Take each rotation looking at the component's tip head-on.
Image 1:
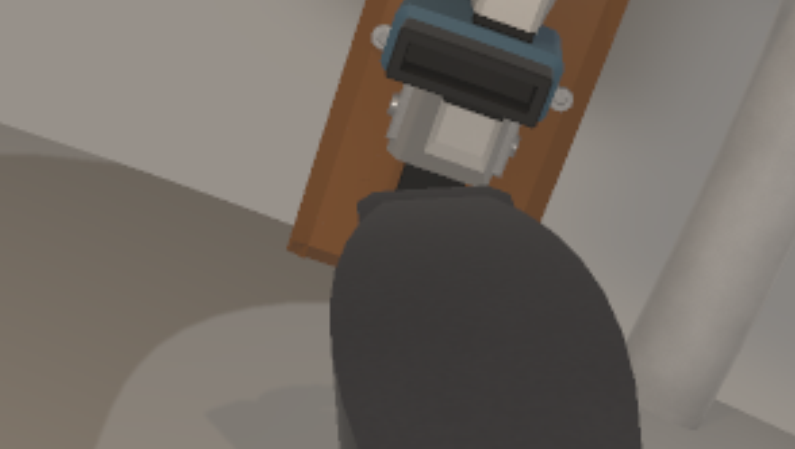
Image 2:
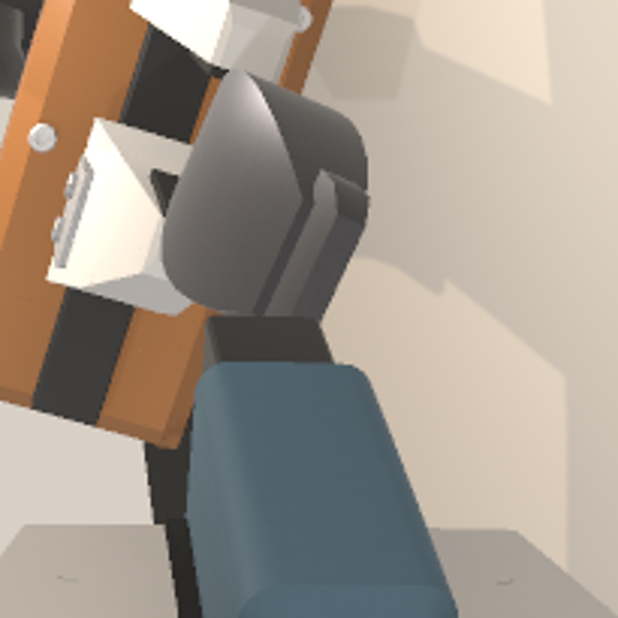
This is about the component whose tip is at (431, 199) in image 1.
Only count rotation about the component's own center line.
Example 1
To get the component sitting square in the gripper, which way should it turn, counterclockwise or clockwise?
Counterclockwise
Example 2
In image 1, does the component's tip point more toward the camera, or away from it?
Away
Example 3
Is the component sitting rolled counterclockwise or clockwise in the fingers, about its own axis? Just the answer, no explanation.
Clockwise
